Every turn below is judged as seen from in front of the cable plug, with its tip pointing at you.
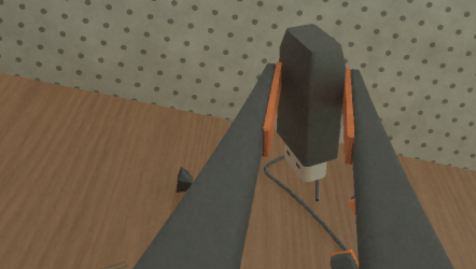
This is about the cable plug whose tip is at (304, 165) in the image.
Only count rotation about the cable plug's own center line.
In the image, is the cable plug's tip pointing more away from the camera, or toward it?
Away

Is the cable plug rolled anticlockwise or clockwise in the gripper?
Clockwise
